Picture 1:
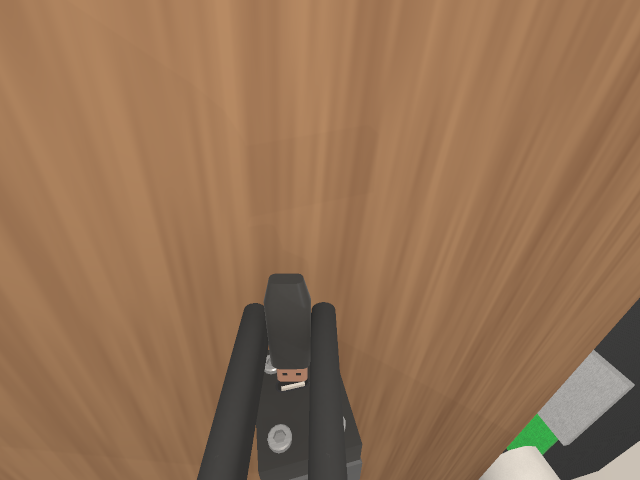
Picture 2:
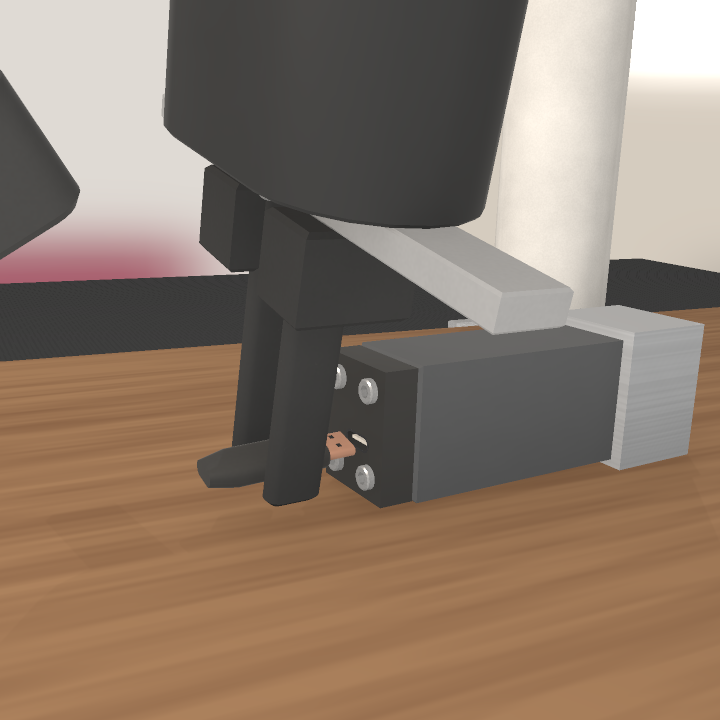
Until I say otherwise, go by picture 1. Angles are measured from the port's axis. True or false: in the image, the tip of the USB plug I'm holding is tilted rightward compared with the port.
False
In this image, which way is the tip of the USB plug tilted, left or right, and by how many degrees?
Left, 1.6 degrees
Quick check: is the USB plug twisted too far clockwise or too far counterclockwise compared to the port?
clockwise
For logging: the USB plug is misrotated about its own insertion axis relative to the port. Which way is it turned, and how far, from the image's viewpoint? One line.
clockwise 12.5 degrees
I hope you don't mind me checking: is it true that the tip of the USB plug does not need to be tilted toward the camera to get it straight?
Yes
